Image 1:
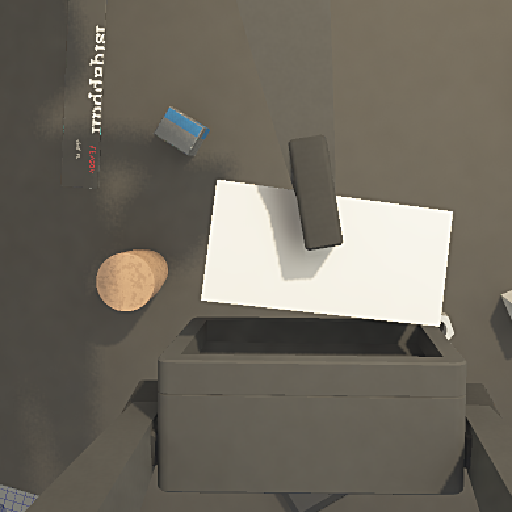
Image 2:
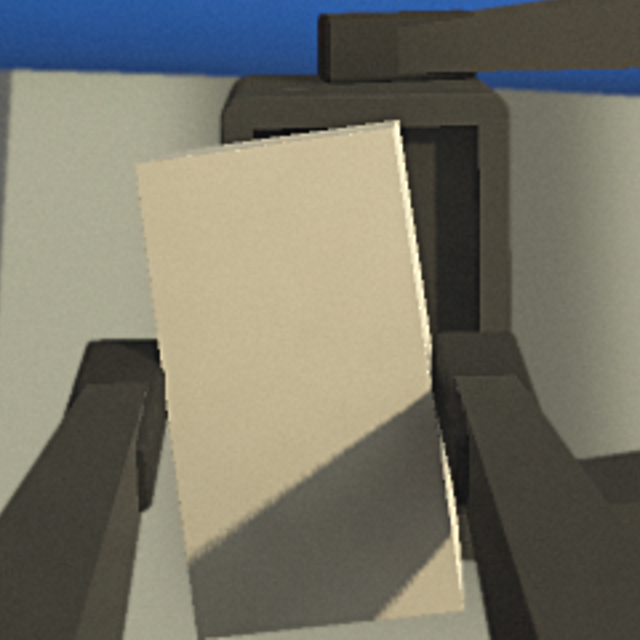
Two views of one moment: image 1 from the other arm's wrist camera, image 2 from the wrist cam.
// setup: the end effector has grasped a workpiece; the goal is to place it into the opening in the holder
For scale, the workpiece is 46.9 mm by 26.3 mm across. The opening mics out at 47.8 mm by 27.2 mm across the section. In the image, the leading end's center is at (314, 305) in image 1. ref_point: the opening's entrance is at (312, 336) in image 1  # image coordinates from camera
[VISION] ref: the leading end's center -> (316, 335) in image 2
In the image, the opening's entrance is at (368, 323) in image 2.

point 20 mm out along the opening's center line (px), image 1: (313, 238)
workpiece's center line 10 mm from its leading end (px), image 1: (319, 259)
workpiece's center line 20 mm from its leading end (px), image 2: (298, 375)
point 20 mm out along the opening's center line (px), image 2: (379, 382)
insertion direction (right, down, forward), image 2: [-0.02, -0.05, 1.00]
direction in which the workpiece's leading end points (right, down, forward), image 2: [0.09, 0.06, 0.99]
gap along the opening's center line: 5.0 mm
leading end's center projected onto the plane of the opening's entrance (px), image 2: (315, 322)
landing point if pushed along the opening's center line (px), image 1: (313, 329)
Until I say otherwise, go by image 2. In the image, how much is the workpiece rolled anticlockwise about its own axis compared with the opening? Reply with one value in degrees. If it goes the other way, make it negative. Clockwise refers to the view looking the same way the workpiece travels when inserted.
8
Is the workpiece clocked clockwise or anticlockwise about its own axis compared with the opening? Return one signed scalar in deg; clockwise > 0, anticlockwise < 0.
-8
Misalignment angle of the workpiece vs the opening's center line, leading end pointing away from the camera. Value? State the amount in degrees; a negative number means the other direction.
7
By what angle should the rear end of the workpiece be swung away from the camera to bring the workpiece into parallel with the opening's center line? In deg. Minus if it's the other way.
7
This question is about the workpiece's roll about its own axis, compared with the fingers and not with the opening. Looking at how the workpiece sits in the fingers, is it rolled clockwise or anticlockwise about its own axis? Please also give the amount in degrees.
anticlockwise, 7 degrees
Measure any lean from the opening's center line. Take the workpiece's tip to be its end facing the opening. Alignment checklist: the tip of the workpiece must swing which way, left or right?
left
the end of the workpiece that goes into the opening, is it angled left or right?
right
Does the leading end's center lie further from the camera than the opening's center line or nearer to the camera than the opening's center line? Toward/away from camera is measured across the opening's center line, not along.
nearer
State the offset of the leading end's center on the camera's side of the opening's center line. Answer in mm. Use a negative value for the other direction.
1.0
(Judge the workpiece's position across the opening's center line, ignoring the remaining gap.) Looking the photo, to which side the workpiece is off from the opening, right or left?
Left
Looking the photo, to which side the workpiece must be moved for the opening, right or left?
Right
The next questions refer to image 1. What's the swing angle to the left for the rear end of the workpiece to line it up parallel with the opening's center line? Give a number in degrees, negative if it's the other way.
6
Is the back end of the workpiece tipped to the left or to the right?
right
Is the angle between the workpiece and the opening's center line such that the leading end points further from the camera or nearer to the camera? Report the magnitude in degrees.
nearer, 6 degrees
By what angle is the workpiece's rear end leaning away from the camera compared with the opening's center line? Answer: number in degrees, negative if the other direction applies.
6
